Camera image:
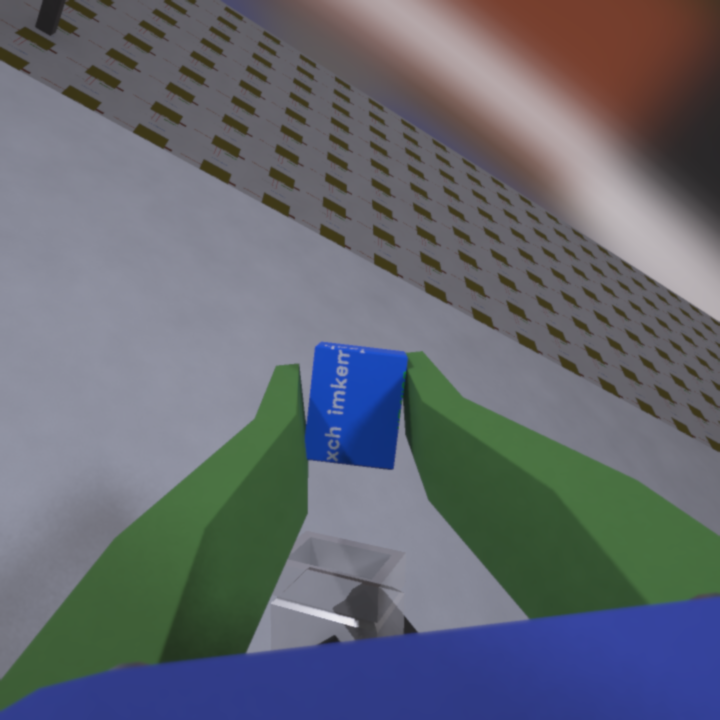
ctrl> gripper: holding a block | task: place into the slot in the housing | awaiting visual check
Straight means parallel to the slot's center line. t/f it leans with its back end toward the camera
false
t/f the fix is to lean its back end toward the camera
true
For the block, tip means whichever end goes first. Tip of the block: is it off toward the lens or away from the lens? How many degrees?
Toward the lens, 5°
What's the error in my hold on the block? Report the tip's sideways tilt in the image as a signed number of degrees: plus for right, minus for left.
-6°
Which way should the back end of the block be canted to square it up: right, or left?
It should be canted left.
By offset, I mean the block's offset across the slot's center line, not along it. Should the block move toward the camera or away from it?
toward
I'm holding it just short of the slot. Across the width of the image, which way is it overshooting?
To the right.
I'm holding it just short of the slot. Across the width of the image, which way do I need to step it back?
To the left.
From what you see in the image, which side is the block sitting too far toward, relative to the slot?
The right
